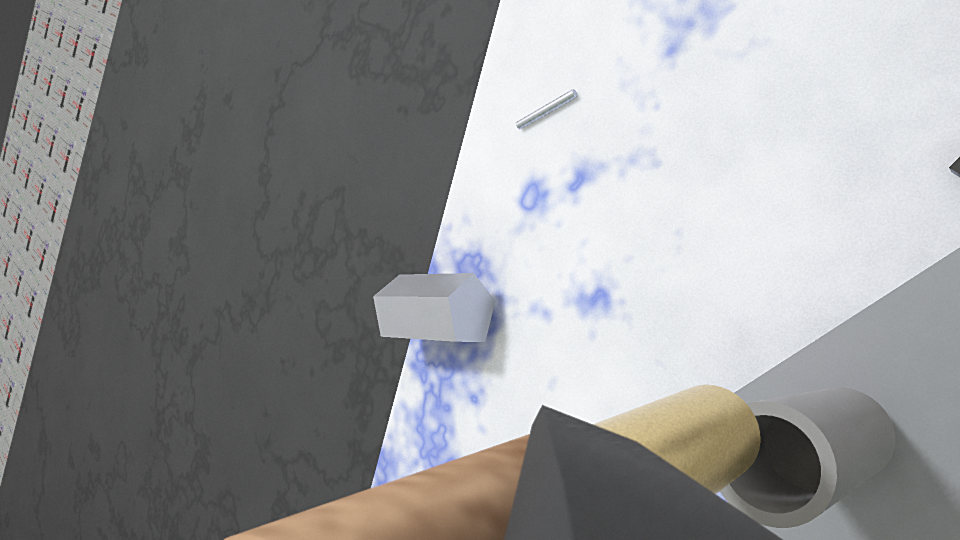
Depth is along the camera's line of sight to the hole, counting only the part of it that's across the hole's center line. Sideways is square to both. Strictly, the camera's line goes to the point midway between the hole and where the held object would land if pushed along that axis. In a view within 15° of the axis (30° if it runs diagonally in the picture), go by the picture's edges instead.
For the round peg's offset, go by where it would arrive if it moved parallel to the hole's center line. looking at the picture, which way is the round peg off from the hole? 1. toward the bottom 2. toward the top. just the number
2
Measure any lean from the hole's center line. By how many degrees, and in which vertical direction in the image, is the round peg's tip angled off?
5.5° up
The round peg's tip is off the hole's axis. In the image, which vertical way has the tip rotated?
Up
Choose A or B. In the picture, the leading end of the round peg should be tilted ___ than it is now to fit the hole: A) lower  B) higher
A
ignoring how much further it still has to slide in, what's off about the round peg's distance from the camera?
it's too far
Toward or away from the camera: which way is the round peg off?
Away from the camera
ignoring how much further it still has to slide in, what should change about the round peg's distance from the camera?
make it closer
